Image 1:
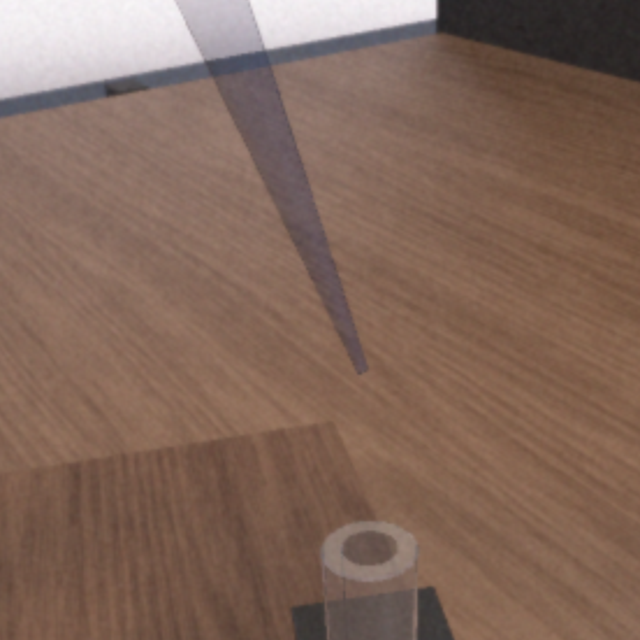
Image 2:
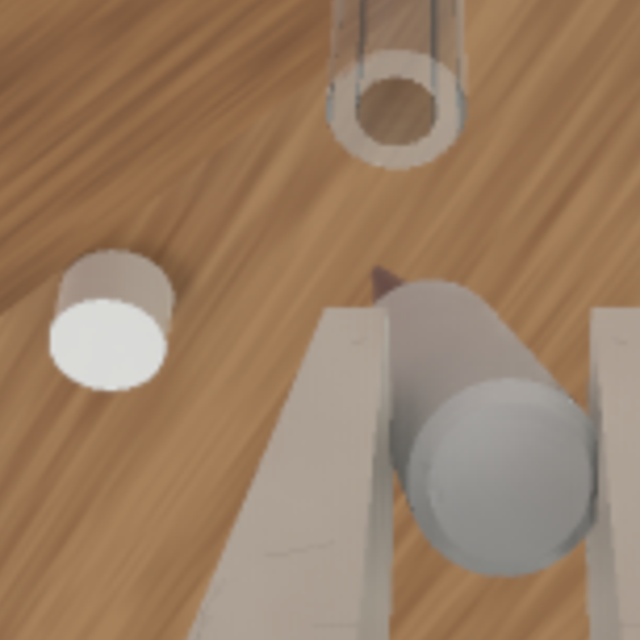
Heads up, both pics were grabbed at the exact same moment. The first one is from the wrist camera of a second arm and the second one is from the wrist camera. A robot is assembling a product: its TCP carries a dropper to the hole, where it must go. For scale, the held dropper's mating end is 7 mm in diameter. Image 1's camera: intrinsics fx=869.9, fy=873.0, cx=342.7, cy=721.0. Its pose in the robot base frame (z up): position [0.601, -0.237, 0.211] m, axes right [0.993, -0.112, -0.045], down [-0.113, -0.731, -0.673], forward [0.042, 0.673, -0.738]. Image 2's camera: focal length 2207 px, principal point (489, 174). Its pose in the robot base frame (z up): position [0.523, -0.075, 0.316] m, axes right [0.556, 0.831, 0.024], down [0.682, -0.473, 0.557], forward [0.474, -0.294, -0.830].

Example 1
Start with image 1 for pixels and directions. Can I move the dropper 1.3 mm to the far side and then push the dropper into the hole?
Not yet. Tilt the dropper's tail end 22° right and 20° to the near side, pivoting on its tip. Then make that move, and guide it straight in.
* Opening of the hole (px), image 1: (369, 547)
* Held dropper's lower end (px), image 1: (363, 372)
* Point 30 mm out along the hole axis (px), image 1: (363, 324)
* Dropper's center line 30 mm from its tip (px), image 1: (243, 74)
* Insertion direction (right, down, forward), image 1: [0.05, 0.67, 0.74]
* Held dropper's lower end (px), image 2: (379, 274)
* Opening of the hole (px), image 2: (396, 112)
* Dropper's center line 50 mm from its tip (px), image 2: (447, 383)
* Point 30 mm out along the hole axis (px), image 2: (392, 303)
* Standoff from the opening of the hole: 25.3 mm
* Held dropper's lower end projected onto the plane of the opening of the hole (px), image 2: (383, 116)
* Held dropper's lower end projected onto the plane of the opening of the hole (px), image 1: (368, 553)
